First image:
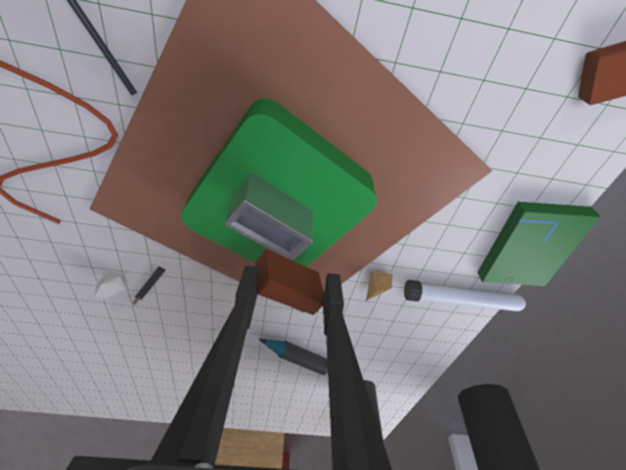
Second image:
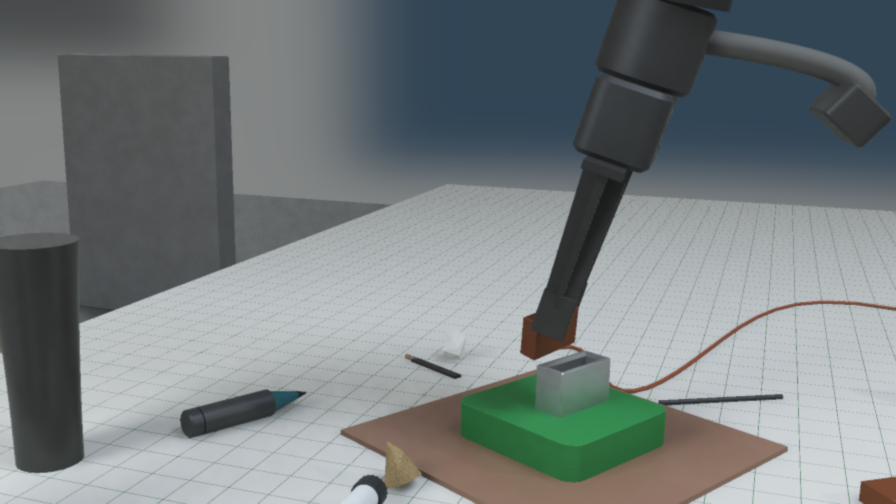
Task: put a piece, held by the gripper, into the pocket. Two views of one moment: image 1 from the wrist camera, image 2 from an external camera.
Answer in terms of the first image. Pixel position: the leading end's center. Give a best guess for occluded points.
[287, 266]

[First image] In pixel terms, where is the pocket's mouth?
[269, 233]

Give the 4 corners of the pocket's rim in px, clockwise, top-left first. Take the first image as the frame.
[246, 209], [302, 242], [289, 254], [234, 223]

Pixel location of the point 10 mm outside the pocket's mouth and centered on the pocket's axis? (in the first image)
[267, 245]

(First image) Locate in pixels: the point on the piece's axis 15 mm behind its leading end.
[290, 284]

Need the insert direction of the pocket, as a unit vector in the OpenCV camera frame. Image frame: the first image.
[0.02, -0.67, 0.75]

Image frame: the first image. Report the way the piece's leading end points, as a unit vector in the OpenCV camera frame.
[-0.16, -0.61, 0.78]

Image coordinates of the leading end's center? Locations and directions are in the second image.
[547, 348]

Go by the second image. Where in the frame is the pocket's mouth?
[574, 361]

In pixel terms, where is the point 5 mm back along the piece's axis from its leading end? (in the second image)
[548, 341]

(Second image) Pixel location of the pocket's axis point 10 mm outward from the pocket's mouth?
[574, 346]

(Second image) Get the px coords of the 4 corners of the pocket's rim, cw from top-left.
[545, 365], [585, 353], [601, 357], [561, 370]

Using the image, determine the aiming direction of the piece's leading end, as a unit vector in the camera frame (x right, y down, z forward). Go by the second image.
[-0.05, 0.92, 0.39]

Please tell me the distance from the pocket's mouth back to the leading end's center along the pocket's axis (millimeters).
11

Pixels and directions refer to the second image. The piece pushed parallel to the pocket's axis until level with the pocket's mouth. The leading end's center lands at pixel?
[547, 365]

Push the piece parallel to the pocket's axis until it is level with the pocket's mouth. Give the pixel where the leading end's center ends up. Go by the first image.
[288, 253]

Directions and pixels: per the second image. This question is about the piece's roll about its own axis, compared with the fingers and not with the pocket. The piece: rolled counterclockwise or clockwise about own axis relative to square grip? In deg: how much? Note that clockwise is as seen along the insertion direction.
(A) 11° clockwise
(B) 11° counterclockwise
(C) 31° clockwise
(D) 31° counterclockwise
C

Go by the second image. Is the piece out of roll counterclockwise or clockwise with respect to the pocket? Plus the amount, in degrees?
1° counterclockwise

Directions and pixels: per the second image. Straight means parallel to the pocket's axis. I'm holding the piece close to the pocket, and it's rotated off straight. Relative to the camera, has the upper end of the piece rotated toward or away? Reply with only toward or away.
toward

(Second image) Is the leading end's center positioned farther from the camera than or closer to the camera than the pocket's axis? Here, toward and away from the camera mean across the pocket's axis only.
closer

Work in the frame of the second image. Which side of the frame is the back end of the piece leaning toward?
Right

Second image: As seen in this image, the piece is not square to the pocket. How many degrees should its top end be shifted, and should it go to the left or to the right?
3 degrees, to the left

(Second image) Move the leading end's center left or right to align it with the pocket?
right

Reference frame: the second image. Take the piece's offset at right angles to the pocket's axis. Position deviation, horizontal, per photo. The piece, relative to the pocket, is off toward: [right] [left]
Left

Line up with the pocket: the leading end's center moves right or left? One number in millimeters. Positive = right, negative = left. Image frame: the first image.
-13

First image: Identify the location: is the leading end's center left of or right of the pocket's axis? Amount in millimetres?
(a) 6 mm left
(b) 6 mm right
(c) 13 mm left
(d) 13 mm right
d
